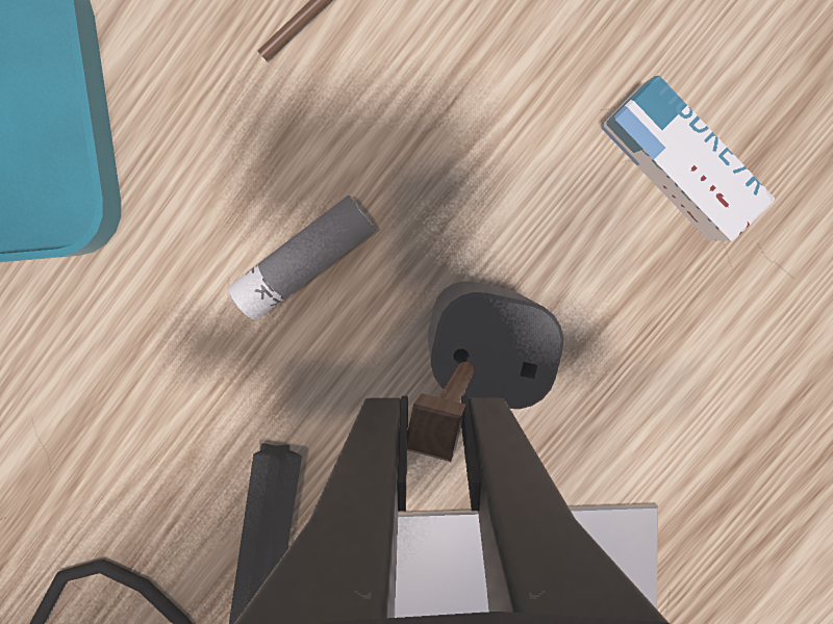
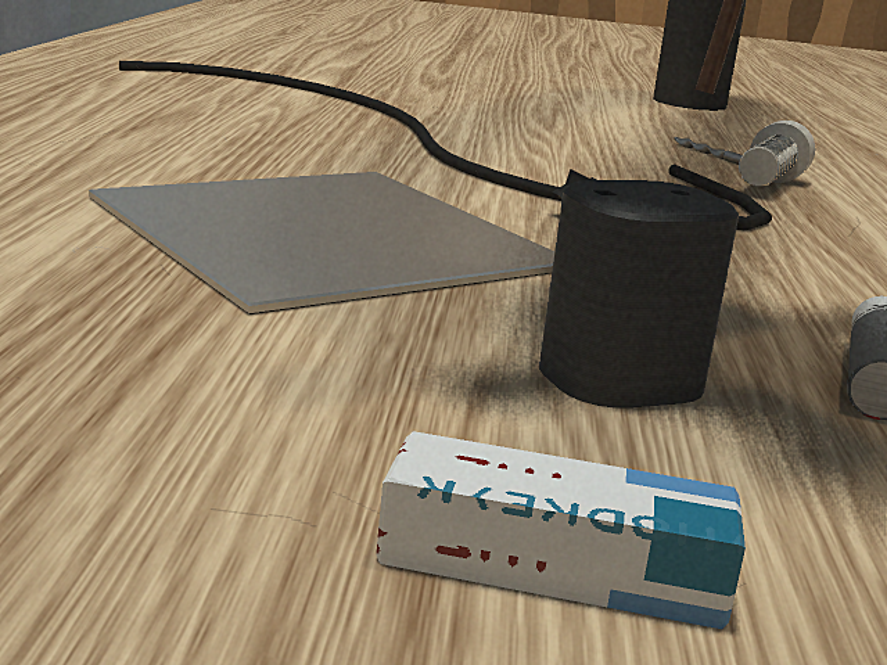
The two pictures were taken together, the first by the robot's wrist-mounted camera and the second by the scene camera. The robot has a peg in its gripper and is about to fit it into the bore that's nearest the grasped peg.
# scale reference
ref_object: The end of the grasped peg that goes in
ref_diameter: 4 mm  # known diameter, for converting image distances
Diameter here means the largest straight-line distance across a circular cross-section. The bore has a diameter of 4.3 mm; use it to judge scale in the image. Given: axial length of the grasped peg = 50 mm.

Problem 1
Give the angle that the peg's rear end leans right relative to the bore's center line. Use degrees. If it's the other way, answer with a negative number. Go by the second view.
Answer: +8

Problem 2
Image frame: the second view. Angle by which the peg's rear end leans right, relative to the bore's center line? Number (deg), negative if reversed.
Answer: +8

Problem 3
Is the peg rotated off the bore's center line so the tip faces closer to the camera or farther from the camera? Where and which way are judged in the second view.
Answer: Closer

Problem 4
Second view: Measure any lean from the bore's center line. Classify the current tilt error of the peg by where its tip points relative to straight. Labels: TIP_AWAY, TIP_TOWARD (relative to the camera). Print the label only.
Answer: TIP_TOWARD
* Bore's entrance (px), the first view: (461, 356)
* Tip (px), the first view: (465, 370)
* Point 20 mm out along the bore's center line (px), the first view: (467, 372)
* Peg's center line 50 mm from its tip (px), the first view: (431, 433)
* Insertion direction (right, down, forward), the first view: [0.00, -0.12, 0.99]
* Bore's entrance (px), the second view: (680, 192)
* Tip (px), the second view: (704, 91)
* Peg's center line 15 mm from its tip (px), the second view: (727, 21)
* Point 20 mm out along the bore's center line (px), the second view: (696, 101)
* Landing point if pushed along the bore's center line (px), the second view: (686, 193)
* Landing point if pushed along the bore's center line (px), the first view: (458, 352)
